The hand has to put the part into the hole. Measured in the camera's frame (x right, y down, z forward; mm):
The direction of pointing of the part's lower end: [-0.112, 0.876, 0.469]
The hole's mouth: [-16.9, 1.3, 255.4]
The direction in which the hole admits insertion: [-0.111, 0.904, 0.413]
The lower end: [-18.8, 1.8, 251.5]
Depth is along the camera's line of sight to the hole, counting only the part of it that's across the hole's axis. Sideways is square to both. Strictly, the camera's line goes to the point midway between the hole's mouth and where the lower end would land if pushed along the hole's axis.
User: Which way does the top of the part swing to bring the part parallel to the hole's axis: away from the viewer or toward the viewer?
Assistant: away

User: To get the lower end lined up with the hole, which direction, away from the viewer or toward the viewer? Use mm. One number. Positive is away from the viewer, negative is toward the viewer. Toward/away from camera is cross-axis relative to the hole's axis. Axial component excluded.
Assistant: 3.6

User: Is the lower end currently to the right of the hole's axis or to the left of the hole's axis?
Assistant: left
